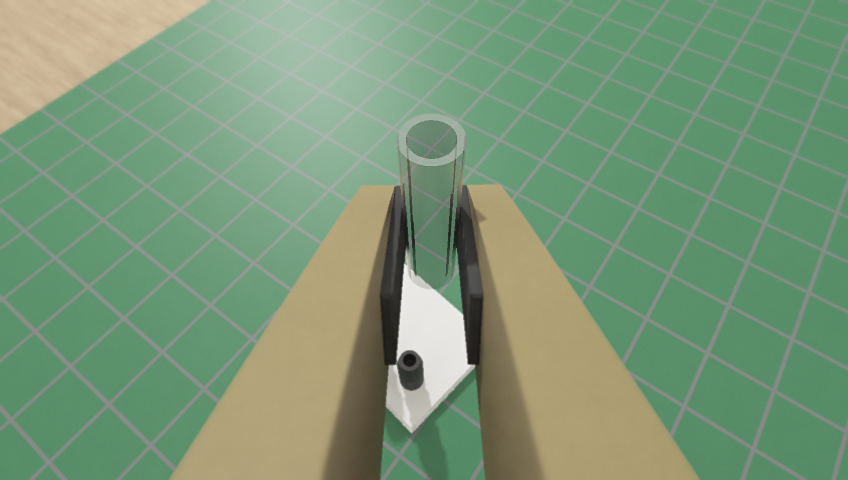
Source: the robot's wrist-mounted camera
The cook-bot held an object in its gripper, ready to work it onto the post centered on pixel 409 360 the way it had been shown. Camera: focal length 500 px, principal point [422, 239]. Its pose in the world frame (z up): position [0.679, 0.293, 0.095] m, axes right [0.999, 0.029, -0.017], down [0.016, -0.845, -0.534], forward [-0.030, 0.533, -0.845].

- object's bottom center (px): [430, 268]
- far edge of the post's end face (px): [409, 349]
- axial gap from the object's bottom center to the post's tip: 29.8 mm
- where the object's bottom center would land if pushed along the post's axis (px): [431, 323]
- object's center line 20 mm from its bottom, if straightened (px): [430, 214]
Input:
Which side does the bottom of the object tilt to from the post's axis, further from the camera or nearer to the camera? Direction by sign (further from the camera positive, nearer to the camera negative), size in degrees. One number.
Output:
1
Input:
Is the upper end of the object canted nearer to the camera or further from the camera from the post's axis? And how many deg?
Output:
1° nearer
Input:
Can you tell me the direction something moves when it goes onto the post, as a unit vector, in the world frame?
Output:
[0.00, 0.00, -1.00]
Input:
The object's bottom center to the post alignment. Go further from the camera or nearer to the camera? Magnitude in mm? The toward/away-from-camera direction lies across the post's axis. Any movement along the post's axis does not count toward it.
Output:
9.4 mm nearer
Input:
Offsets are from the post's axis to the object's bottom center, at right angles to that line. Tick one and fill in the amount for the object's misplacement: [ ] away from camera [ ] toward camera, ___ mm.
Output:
Away from camera, 9.4 mm
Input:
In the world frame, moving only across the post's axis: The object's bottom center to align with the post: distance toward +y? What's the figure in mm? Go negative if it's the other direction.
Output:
-9.9
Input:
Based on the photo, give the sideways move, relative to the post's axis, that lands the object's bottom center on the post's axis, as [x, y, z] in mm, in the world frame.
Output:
[-5.3, -9.9, 0.0]
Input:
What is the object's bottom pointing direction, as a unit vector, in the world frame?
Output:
[-0.01, 0.02, -1.00]
